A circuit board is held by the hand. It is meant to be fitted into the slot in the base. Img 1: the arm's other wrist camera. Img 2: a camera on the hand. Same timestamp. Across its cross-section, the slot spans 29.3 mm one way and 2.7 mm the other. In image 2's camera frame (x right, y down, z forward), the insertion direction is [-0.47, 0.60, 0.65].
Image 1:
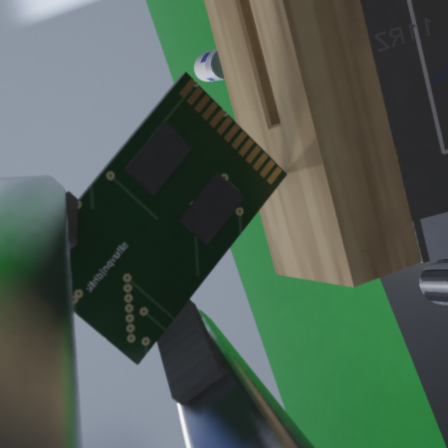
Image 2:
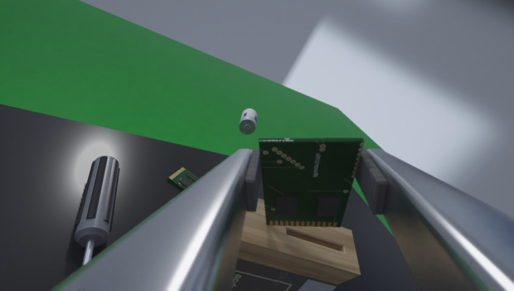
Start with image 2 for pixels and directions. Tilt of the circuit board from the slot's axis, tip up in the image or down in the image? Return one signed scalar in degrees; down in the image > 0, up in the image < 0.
20

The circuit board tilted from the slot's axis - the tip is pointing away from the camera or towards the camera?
away

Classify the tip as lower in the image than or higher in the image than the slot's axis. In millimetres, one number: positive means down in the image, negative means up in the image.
-7.9

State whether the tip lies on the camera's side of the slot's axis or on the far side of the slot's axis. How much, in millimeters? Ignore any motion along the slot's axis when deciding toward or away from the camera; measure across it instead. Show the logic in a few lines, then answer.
Image 2: tip at (302, 224), slot at (316, 240)
Image 1: tip at (235, 124), slot at (254, 49)
Let g be the gap along the axis, d the offset away from image 2's camera, and s the offset downward in image 2
s ≈ -7.9 mm
In image 2 it looks -1.4 mm out along the axis: 0.72 g + 0.69 d + 0.03 s = -1.4
In image 1 it looks 12.3 mm across the axis (down is positive): -0.66 d - 0.76 s = 12.3
Solving: g = 7.5 mm, d = -9.5 mm
So: 9.5 mm to the camera's side
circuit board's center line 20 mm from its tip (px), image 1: (171, 205)
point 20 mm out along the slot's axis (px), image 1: (159, 76)
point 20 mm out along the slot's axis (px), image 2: (349, 220)
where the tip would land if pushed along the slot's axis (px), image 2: (291, 232)
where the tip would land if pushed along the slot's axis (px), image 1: (271, 113)
